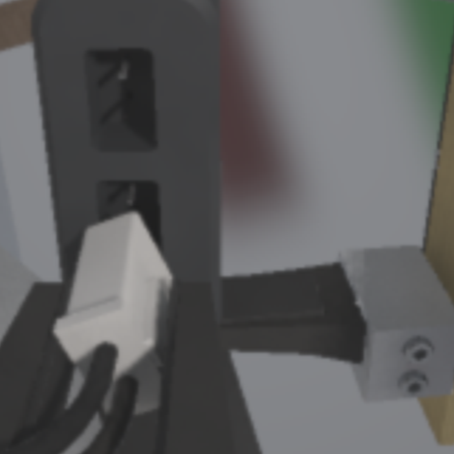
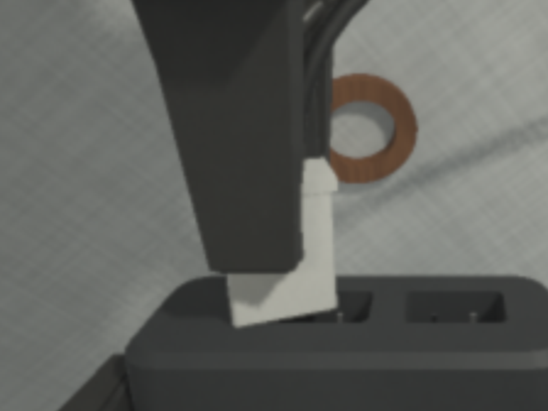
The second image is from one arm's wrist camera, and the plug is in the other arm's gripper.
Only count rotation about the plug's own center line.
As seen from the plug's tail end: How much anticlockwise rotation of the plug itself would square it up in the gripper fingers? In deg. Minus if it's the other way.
-22
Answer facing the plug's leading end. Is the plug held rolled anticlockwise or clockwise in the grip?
clockwise
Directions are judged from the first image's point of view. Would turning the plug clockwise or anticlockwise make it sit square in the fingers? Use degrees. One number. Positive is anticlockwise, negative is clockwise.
-22
